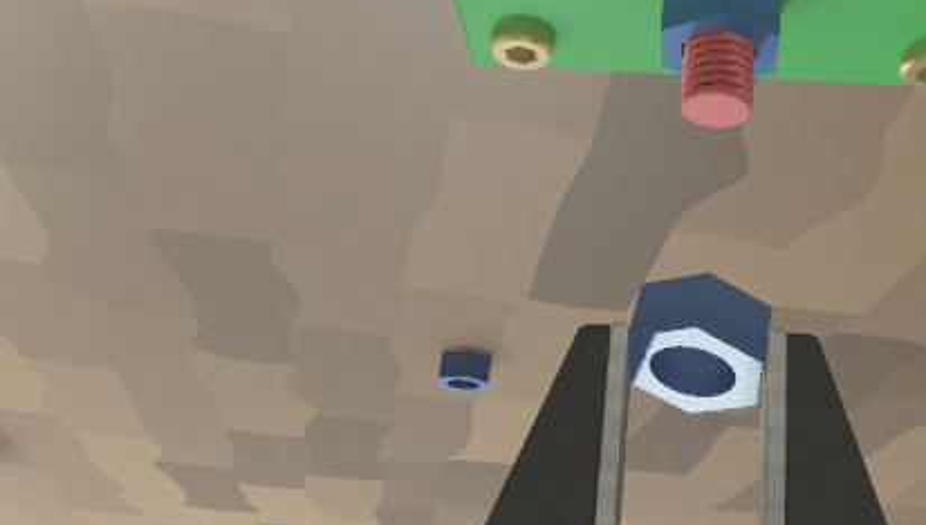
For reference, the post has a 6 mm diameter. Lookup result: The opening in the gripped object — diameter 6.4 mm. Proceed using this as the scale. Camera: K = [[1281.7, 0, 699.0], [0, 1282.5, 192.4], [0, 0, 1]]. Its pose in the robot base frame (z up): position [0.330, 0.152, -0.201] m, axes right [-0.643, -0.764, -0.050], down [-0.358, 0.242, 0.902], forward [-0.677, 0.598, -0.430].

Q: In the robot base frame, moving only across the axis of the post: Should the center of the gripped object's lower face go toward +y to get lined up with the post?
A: Yes

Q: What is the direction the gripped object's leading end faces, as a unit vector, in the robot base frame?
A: [-0.29, 0.06, -0.95]

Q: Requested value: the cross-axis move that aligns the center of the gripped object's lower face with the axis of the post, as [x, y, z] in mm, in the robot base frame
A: [-0.8, 0.7, 0.0]

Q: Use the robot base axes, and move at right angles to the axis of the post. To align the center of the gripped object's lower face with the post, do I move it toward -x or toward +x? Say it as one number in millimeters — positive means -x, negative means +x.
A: 0.8

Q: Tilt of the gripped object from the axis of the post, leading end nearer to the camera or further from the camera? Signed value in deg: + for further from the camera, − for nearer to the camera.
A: 15

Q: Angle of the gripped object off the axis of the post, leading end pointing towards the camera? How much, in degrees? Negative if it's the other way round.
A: -15

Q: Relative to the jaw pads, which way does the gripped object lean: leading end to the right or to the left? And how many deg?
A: Right, 9°

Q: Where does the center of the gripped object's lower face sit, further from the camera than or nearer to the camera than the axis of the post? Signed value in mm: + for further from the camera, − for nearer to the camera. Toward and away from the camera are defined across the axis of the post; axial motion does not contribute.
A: -1.1

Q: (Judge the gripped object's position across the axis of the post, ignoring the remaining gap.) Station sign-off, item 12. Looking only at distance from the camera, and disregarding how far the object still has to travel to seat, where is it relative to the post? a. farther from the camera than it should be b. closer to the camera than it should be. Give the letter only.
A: b
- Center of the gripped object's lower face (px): (705, 314)
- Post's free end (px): (716, 111)
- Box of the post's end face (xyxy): [680, 93, 752, 128]
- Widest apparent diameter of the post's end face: 72 px
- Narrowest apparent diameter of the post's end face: 35 px
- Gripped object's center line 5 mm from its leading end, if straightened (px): (702, 380)
